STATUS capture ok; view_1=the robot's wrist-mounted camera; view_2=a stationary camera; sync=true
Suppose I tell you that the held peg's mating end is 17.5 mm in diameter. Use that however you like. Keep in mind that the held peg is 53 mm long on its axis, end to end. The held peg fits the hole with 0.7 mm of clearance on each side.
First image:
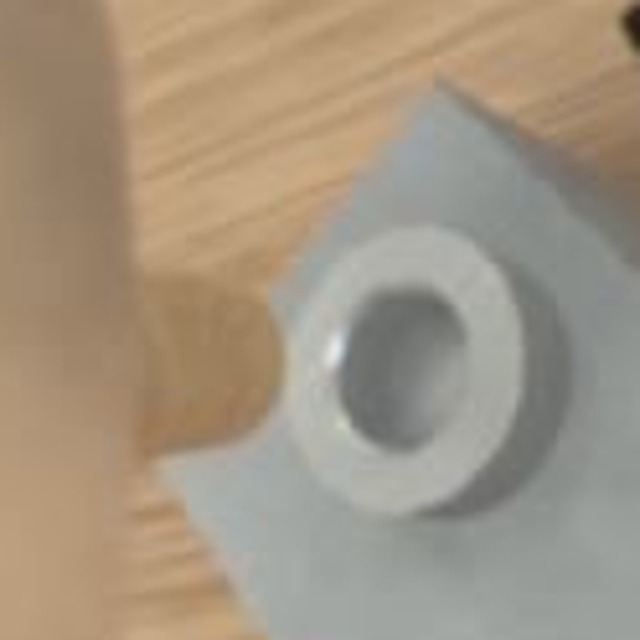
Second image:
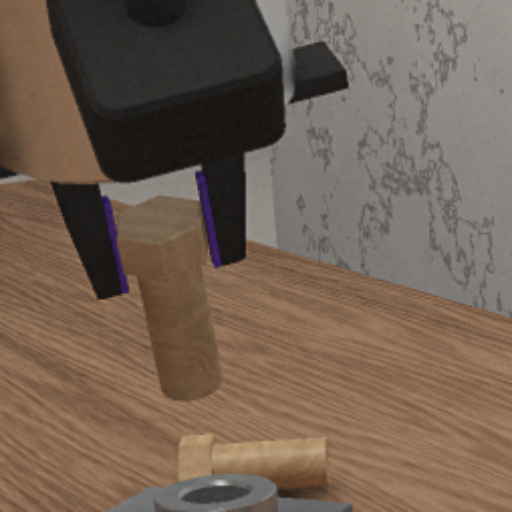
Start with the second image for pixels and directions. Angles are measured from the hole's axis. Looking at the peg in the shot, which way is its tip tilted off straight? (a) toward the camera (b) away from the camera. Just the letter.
b
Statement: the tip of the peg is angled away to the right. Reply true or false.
true
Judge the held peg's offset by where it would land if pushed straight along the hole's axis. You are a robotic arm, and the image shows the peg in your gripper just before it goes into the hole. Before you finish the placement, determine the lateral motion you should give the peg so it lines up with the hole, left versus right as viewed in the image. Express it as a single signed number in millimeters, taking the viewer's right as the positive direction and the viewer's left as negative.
+3.9 mm
